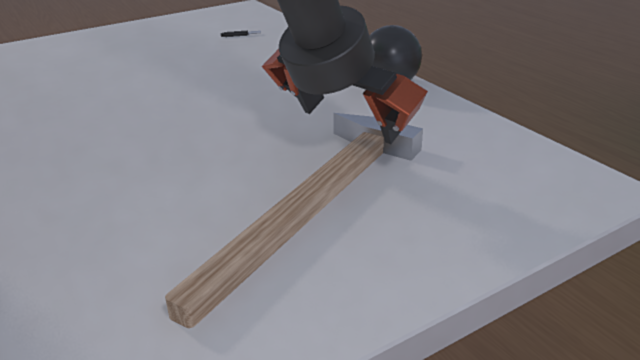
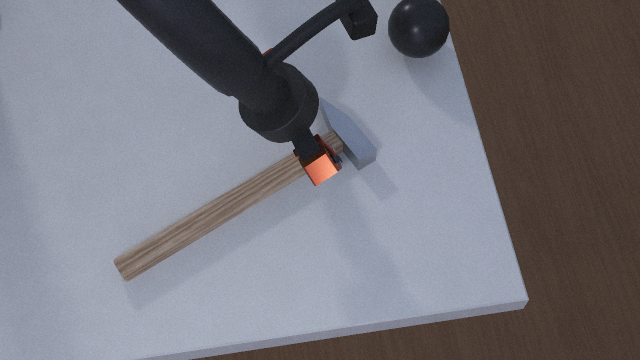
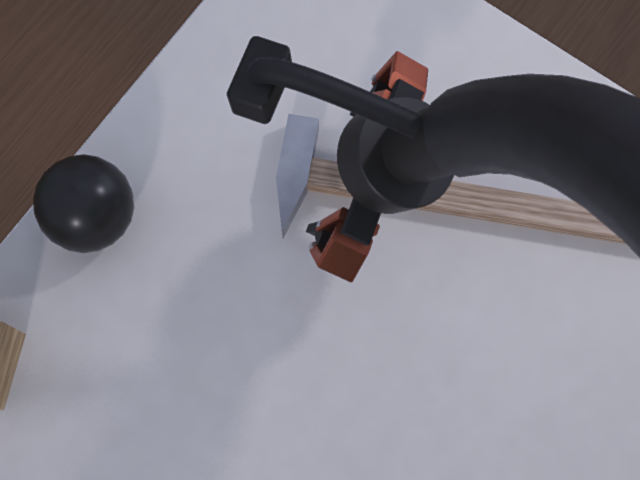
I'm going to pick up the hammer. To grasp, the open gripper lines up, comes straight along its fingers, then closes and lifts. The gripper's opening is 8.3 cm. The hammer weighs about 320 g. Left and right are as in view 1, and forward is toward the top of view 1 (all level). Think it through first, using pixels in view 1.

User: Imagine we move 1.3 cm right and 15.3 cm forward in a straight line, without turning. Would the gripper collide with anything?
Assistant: Path of the gripper's tip: [353, 118] to [358, 56]
Height above the table: 4.1 cm to 4.1 cm
Nothing is in the way.
Answer: No
